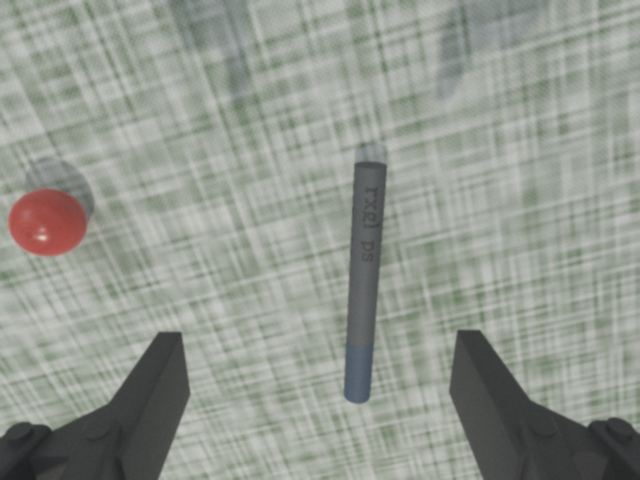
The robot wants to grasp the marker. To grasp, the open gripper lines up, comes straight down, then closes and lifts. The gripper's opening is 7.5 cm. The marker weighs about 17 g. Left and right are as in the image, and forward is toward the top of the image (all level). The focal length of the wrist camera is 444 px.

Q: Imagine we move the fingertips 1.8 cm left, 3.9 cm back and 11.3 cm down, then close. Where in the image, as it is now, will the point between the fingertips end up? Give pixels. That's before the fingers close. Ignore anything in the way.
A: (285, 290)

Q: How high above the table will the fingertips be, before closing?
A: 0.4 cm

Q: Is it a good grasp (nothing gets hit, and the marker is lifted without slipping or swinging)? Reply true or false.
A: false
